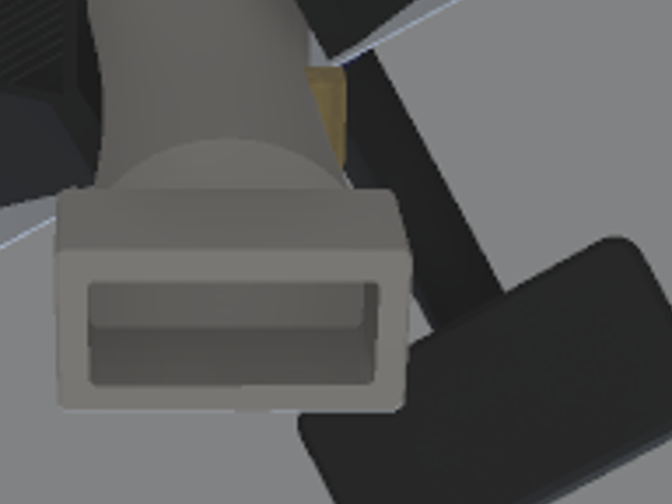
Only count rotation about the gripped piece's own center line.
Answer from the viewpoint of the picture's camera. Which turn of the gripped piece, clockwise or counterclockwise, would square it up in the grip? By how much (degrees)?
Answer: 30° counterclockwise
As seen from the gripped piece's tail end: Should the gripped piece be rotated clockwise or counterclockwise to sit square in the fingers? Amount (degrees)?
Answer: 30° clockwise
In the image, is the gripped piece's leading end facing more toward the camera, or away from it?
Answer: Toward
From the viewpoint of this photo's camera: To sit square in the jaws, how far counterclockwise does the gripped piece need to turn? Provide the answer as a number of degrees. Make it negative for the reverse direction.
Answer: 30
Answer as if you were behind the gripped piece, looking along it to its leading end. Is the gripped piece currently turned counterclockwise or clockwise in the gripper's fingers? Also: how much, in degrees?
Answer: 30° counterclockwise
